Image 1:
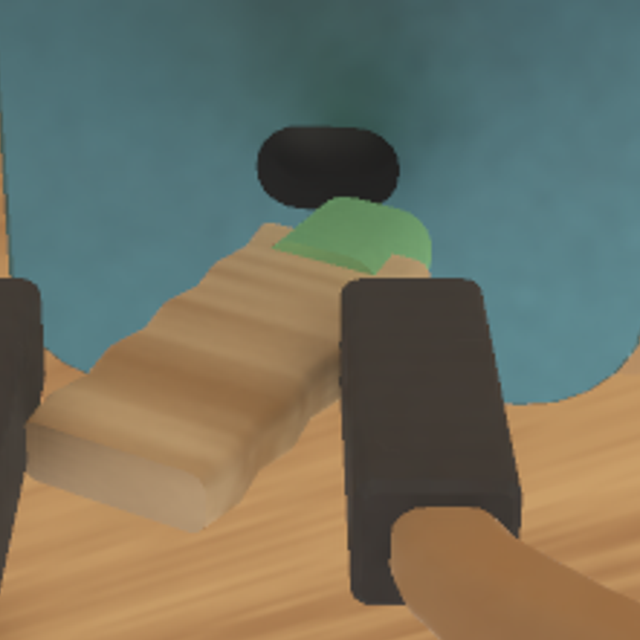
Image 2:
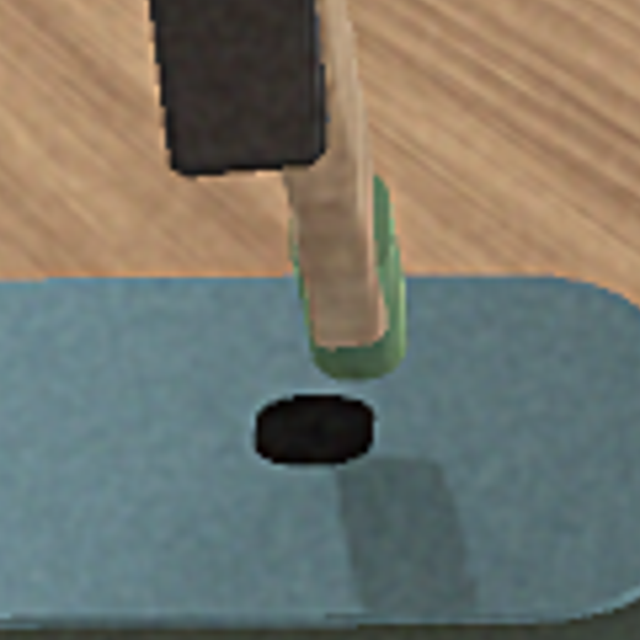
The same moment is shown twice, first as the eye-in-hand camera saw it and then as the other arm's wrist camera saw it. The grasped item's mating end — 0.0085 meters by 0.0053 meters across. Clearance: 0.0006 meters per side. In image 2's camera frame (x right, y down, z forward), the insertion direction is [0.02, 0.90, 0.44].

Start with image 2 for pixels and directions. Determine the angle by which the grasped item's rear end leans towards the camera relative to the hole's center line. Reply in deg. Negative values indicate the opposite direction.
23
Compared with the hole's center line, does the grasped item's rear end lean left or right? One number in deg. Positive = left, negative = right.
7
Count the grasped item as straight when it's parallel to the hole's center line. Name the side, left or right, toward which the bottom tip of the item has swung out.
right
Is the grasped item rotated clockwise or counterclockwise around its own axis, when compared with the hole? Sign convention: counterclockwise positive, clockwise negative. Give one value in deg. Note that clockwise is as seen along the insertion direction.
1
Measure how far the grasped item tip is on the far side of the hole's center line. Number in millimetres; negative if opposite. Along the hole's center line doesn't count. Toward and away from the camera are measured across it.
3.3
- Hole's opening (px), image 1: (327, 169)
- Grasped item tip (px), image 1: (375, 238)
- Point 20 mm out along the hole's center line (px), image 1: (309, 340)
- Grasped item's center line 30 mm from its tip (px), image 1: (134, 455)
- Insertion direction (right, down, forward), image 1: [0.06, -0.50, 0.86]
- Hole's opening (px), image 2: (314, 429)
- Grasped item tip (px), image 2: (359, 328)
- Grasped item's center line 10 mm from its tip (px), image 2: (335, 197)
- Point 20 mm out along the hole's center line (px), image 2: (303, 79)
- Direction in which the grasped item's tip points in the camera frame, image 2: [0.13, 0.64, 0.76]
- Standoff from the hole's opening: 4.5 mm
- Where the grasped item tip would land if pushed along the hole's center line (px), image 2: (361, 403)
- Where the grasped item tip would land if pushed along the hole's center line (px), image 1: (377, 203)
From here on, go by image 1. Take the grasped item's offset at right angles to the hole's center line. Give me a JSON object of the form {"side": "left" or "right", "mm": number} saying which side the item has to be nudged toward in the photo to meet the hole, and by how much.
{"side": "left", "mm": 3.5}
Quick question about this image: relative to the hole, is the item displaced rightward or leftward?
It's displaced rightward.
